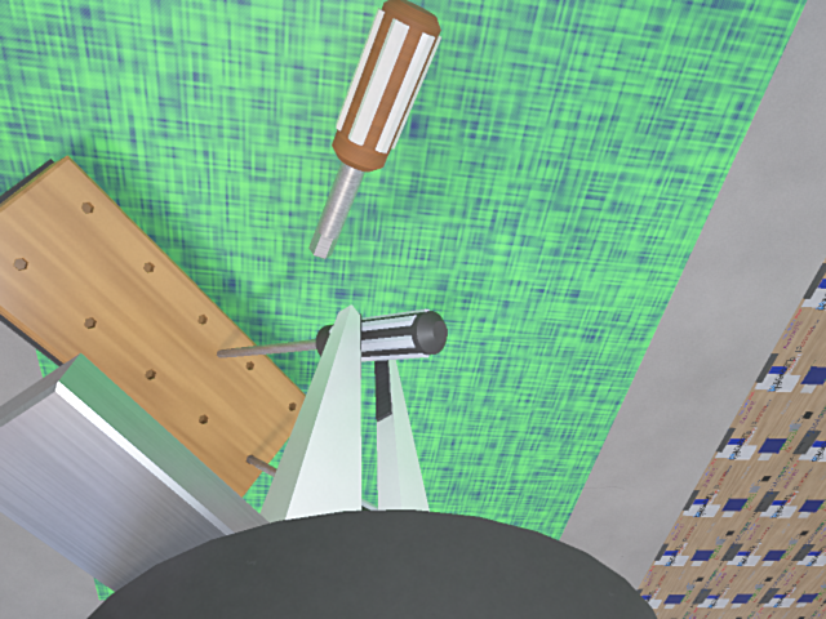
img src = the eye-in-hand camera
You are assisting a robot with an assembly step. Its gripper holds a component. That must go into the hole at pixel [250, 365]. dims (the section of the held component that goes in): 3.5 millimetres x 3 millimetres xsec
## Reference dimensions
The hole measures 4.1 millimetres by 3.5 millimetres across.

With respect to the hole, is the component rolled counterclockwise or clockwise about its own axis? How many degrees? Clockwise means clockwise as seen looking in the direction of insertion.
Hard to tell from this view: somewhere between 30° clockwise and 9° counterclockwise. A closer look or another angle would help.
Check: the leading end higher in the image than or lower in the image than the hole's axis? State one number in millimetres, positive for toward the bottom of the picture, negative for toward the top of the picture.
-1.1
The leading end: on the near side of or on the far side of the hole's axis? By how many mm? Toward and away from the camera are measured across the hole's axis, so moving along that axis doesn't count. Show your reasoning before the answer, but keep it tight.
Leading end at (220, 353), hole at (250, 365)
Gap along the axis ≈ 1.4 mm
Pushed straight in, it lands at (218, 353)
Its miss has a component of 34.1 px to the near side
Scale that way ≈ 2.27 px/mm
Offset = 34.1 / 2.27 = 15.0 mm
Final answer: 15.0 mm to the near side
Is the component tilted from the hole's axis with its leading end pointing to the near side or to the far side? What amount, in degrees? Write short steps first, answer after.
Leading end at (220, 353)
50 mm back along its center line: (290, 346)
If it were straight, that would be at (282, 371)
The difference has a component of 1.0 px to the far side
At about 2.59 px/mm, that's 1.0 / 2.59 = 0.4 mm
Its tail end leans asin(0.4 / 50) = 0° that way
Final answer: 0°
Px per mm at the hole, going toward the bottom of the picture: 2.4
